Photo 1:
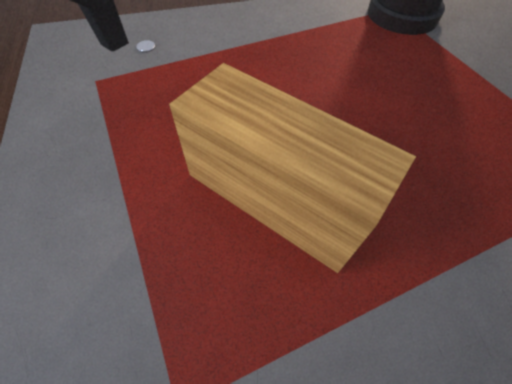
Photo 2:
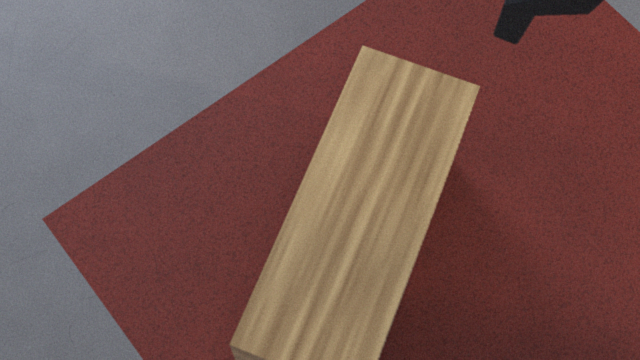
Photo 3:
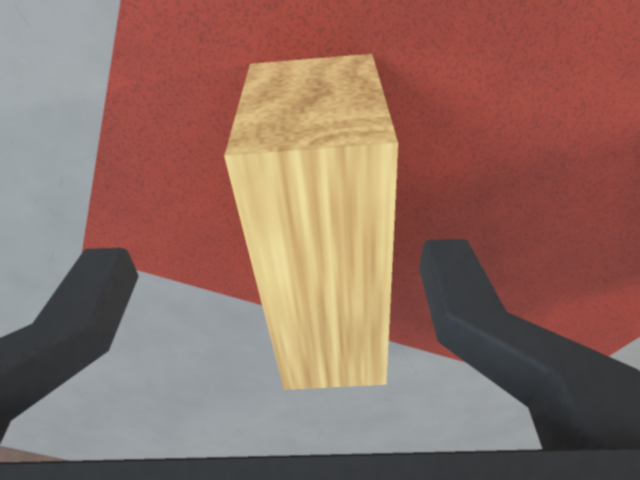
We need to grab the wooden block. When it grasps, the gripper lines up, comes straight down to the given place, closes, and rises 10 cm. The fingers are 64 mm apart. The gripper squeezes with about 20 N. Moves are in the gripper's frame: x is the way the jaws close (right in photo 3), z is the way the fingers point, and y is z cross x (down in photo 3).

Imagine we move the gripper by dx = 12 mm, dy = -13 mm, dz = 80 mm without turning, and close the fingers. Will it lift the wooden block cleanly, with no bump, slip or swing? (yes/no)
no

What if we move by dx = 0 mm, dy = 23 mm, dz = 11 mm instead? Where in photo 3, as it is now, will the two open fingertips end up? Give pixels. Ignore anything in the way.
(170, 295) and (402, 289)

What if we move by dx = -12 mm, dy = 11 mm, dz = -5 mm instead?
(90, 314) and (368, 307)

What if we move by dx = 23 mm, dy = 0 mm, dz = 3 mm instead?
(240, 251) and (521, 244)

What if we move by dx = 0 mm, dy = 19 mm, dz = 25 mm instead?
(178, 249) and (396, 244)

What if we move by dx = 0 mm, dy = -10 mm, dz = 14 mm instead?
(137, 190) and (416, 182)

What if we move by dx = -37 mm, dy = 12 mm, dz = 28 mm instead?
(47, 228) and (268, 222)

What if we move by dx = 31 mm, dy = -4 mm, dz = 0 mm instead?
(272, 245) and (569, 237)

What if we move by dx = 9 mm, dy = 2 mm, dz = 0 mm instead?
(177, 270) and (460, 263)
